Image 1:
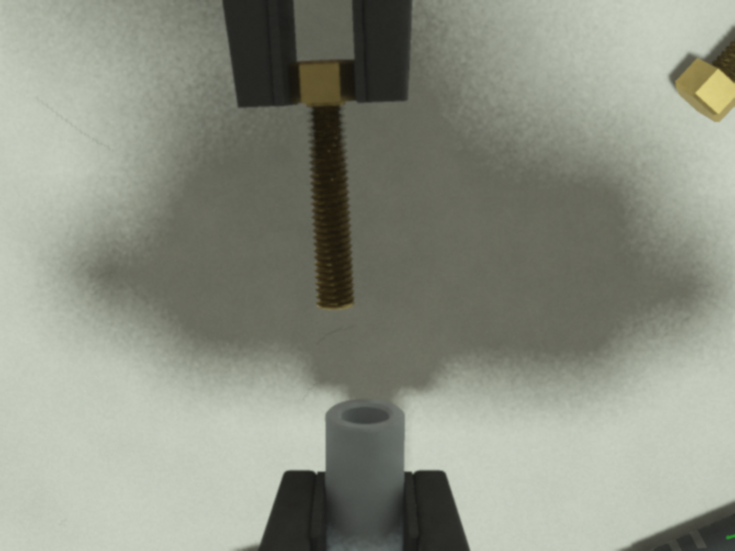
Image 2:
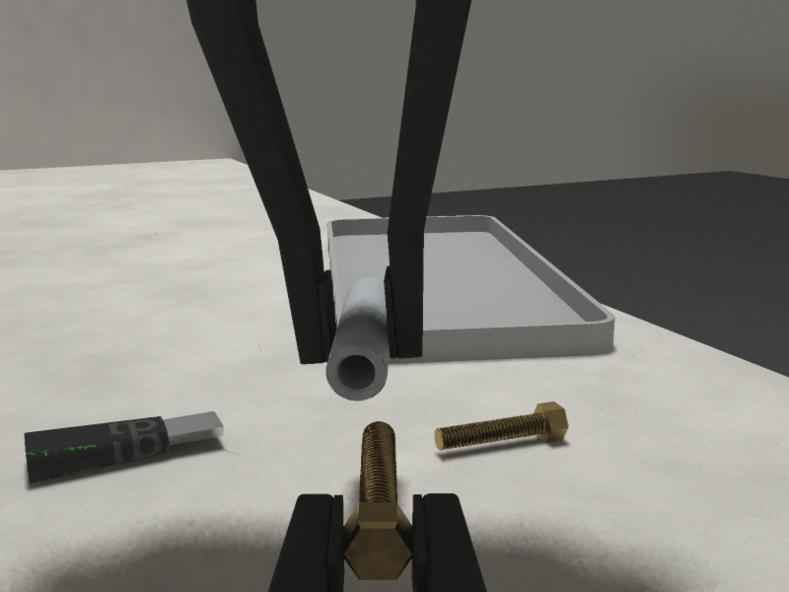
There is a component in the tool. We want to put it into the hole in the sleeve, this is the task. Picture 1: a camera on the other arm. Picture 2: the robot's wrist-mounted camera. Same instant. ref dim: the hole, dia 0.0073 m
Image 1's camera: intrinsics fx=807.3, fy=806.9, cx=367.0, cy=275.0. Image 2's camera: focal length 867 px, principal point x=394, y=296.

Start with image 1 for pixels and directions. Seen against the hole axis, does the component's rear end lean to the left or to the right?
Left
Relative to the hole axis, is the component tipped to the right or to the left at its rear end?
Left
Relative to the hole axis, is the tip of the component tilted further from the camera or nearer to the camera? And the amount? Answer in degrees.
Nearer, 0.4°
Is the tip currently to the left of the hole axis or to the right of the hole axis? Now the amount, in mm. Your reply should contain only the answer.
Left, 4.4 mm
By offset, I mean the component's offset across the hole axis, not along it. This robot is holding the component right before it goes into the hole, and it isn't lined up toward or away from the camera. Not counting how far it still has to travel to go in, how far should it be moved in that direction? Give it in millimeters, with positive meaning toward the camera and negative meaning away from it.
+6.1 mm
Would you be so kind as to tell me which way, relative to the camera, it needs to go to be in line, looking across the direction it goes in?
Toward the camera
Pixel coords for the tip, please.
x=335, y=305
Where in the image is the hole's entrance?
x=365, y=412
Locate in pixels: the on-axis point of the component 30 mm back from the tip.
x=325, y=103
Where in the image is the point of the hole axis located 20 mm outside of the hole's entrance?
x=365, y=282
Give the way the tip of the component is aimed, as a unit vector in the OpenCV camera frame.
[0.04, 0.97, 0.22]
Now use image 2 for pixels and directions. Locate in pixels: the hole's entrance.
x=356, y=373
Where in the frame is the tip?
x=378, y=435
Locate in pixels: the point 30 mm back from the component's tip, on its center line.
x=378, y=530
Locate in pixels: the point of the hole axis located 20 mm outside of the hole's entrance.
x=347, y=418
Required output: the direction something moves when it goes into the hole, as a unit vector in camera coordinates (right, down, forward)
[0.03, -0.30, 0.95]
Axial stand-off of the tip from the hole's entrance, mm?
15.0 mm
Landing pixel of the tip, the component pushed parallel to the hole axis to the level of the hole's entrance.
x=382, y=400
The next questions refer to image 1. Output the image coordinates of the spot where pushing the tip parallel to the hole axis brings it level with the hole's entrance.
x=336, y=397
